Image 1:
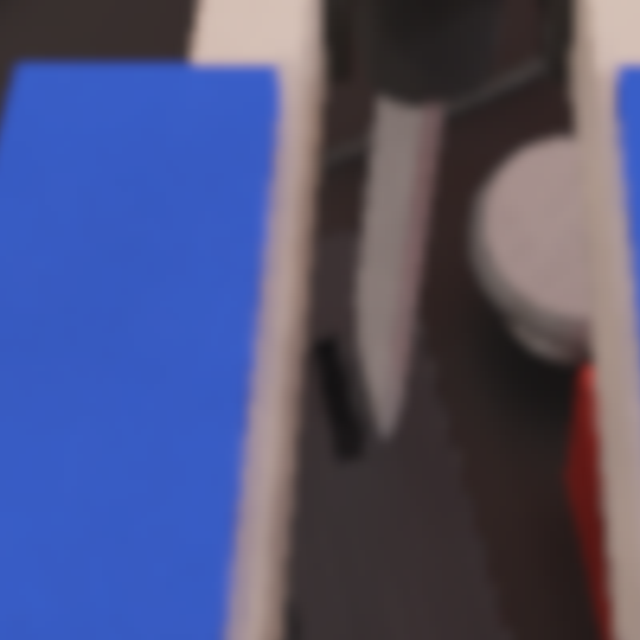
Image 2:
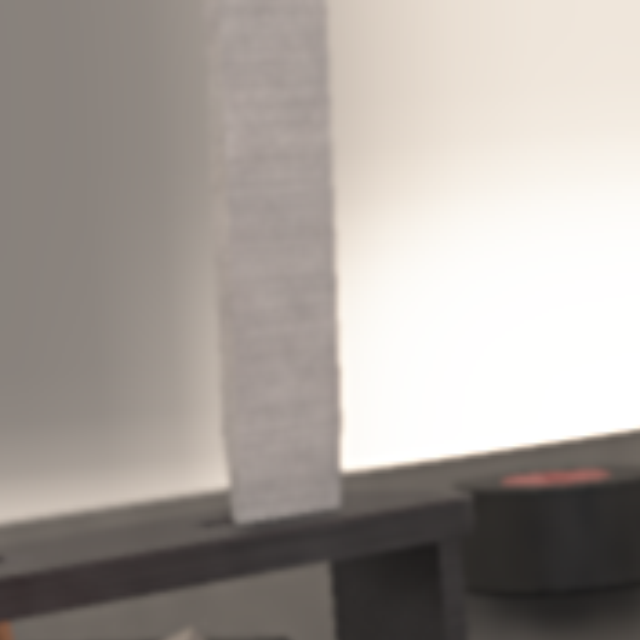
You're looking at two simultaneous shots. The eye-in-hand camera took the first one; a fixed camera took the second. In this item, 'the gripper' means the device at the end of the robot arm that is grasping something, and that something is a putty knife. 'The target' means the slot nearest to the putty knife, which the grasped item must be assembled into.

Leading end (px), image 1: (373, 385)
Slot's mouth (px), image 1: (338, 395)
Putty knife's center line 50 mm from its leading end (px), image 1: (405, 130)
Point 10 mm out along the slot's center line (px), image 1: (338, 351)
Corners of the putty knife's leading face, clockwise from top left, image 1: (357, 336), (365, 335), (390, 436), (381, 438)
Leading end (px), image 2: (287, 514)
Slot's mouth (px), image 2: (255, 516)
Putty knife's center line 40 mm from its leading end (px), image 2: (269, 90)
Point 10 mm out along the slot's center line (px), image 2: (246, 411)
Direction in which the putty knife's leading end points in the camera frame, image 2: [0.05, 1.00, 0.08]
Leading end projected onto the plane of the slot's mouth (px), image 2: (287, 516)
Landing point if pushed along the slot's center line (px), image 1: (373, 386)
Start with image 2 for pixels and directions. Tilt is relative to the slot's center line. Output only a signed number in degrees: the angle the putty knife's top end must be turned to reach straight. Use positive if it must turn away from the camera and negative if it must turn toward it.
2
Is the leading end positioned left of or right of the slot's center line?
Right
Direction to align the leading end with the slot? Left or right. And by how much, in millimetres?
Left, 3 mm
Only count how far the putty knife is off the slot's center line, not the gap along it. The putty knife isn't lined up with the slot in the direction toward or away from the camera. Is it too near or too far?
Too near
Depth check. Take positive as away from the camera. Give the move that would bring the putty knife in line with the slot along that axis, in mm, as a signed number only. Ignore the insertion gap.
+3
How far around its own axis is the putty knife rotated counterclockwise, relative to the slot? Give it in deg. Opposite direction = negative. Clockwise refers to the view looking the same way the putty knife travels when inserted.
-1
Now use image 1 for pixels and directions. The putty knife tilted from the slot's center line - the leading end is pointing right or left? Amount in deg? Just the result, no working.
Left, 3°
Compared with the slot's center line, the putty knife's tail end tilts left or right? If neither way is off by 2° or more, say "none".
Right
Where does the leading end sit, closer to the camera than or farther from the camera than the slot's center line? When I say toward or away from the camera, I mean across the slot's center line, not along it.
Farther
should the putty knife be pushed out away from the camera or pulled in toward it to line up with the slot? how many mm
pulled in toward the camera, 1 mm
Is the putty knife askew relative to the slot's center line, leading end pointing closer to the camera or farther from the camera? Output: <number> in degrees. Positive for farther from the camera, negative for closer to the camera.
-1
